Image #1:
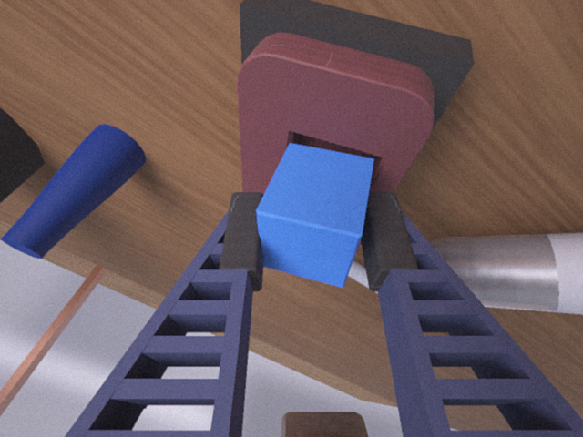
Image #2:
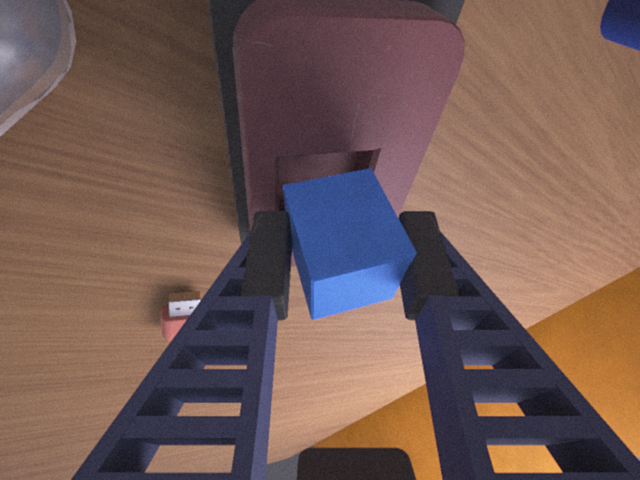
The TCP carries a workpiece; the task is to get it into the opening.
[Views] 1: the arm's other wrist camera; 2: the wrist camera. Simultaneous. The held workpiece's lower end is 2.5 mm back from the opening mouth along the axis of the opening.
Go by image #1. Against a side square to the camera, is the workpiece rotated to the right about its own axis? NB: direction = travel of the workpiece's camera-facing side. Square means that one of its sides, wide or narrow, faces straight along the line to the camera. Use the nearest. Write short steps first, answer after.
Across its leading end, its midline runs from (291, 174) to (363, 189)
Square to the camera, that would run from (291, 171) to (361, 191)
So it's rolled about 6° to the left
Answer: no
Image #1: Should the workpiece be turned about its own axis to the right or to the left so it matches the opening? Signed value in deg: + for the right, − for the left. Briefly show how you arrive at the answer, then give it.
Across its leading end, its midline runs from (291, 174) to (363, 189)
Matched to the opening, that would run from (291, 171) to (361, 192)
So it's rolled about 7° to the left
Answer: 7
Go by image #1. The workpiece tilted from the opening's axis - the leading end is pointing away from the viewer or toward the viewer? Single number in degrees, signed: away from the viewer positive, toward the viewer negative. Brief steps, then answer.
Leading end at (326, 181)
20 mm back along its center line: (309, 235)
If it were straight, that would be at (308, 239)
The difference has a component of 3.8 px toward the viewer
At about 2.15 px/mm, that's 3.8 / 2.15 = 1.8 mm
Its back end leans asin(1.8 / 20) = 5° that way, so its leading end points away from the viewer
Answer: 5
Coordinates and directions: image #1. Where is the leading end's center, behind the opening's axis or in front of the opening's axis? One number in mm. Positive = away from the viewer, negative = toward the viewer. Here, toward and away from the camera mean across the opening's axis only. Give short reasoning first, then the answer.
Image #1: leading end at (326, 181), opening at (326, 178)
Image #2: leading end at (325, 205), opening at (324, 194)
Let g be the gap along the axis, d the offset away from image #1's camera, and s the offset to the right in image #1
s ≈ 0.1 mm
In image #1 it looks 0.8 mm out along the axis: 0.72 g + 0.69 d = 0.8
In image #2 it looks 2.7 mm out along the axis: 0.72 g - 0.64 d - 0.29 s = 2.7
Solving: g = 2.5 mm, d = -1.5 mm
Answer: -1.5
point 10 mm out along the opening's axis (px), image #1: (319, 204)
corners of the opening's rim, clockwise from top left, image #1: (292, 135), (381, 160), (354, 213), (284, 192)
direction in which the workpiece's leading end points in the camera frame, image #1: [0.28, -0.73, 0.63]
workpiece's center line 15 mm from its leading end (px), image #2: (343, 251)
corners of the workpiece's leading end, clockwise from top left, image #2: (284, 184), (368, 168), (358, 220), (289, 235)
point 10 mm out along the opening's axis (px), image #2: (336, 221)
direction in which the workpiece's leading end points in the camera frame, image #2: [-0.28, -0.80, 0.53]
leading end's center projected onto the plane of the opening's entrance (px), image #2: (323, 198)
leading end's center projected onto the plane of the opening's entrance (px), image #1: (328, 175)
